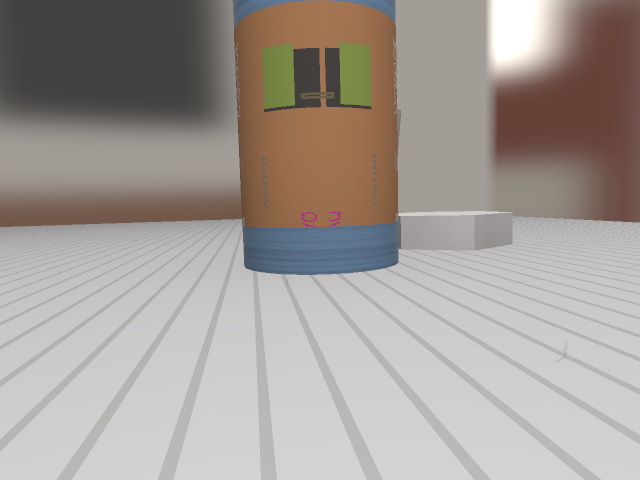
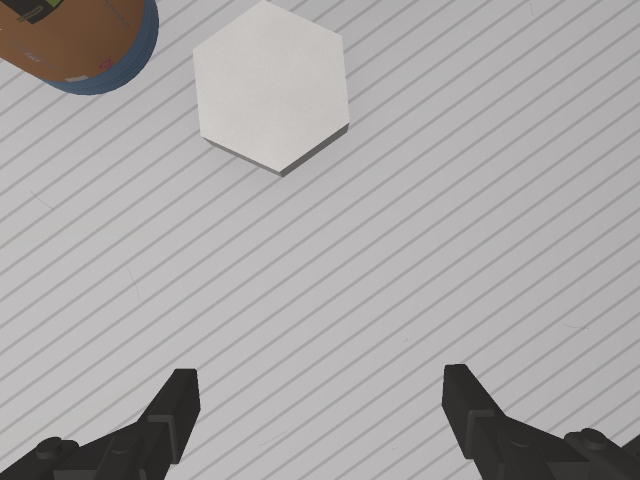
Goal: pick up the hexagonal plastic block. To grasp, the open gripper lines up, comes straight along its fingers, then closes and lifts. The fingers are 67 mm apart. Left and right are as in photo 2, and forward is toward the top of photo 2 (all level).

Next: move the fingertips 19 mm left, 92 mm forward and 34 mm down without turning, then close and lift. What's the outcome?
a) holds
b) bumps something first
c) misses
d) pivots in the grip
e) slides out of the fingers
c
